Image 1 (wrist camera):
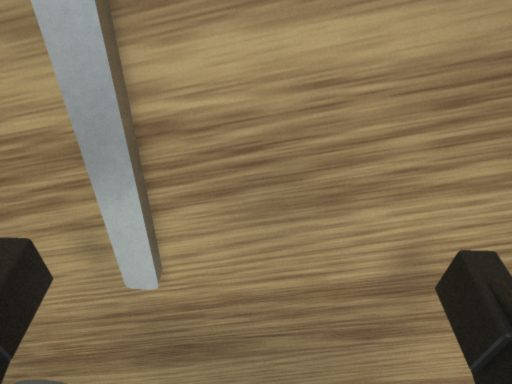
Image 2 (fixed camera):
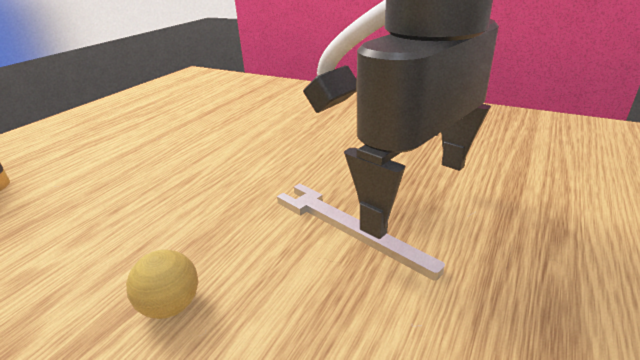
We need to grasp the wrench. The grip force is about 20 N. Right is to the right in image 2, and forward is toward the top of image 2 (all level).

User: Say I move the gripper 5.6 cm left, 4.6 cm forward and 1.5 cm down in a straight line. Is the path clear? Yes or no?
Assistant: Yes
